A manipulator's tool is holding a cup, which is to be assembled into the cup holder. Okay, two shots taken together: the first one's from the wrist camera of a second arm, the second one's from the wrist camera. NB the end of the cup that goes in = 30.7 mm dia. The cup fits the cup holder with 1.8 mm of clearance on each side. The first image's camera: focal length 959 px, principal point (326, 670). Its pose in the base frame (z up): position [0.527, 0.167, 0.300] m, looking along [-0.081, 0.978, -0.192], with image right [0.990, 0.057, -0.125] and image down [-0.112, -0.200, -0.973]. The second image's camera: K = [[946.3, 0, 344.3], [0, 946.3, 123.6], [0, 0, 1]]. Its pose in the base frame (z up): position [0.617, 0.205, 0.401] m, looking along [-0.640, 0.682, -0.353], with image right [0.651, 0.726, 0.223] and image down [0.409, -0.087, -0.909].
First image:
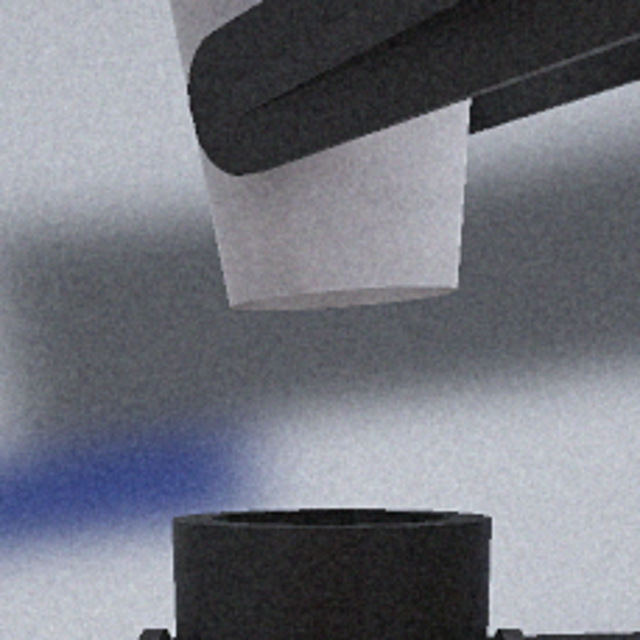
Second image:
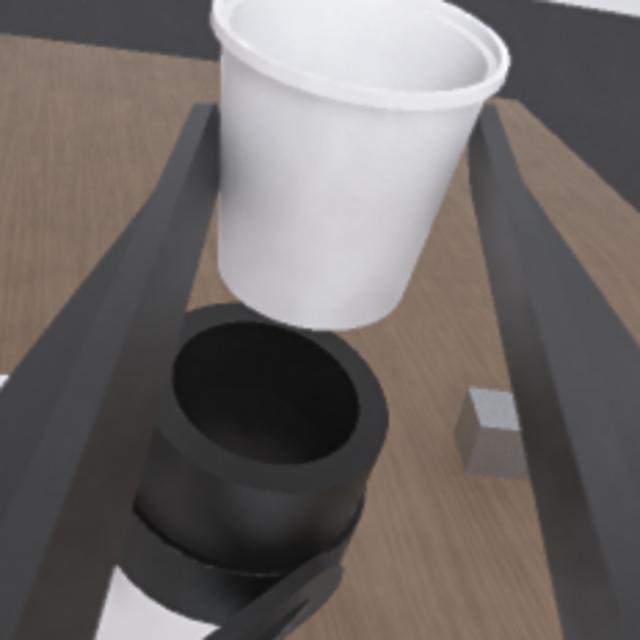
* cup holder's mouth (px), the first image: (331, 516)
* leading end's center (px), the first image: (343, 299)
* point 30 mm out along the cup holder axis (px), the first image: (330, 295)
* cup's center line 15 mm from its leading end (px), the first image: (335, 177)
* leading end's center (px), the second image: (311, 266)
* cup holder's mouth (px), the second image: (267, 387)
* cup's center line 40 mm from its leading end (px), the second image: (359, 42)
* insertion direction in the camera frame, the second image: [-0.29, 0.85, 0.44]
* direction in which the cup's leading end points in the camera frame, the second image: [-0.19, 0.87, 0.46]
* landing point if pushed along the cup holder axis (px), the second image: (266, 396)
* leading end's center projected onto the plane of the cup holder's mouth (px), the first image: (343, 517)

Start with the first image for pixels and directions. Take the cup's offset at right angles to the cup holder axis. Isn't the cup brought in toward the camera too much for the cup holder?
Yes

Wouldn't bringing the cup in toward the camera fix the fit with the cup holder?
No

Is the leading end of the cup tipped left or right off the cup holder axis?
right

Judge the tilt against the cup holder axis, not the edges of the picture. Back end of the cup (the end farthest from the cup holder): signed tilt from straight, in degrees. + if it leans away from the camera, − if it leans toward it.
-5°

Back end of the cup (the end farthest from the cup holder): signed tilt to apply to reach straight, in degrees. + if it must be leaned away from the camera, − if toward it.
5°

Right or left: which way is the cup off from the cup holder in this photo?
It's off to the right.

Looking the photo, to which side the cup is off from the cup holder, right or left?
Right

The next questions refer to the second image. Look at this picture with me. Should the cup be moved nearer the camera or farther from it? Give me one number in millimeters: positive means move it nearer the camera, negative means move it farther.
-2.4 mm
